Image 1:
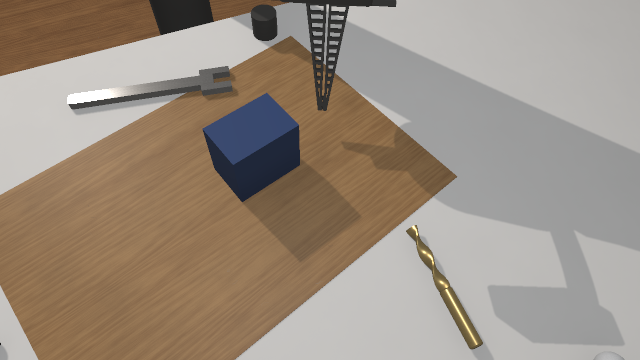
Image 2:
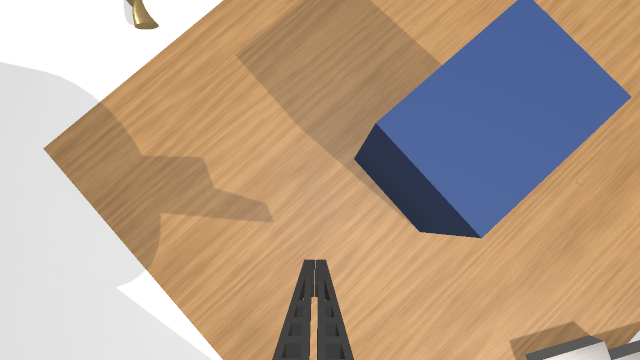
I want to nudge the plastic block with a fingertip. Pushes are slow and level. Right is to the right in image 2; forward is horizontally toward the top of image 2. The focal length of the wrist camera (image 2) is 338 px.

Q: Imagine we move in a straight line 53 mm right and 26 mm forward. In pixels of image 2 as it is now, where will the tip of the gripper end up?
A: (437, 204)

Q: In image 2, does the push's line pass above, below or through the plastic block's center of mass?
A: Below it

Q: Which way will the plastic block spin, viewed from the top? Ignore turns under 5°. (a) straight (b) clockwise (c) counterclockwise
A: c
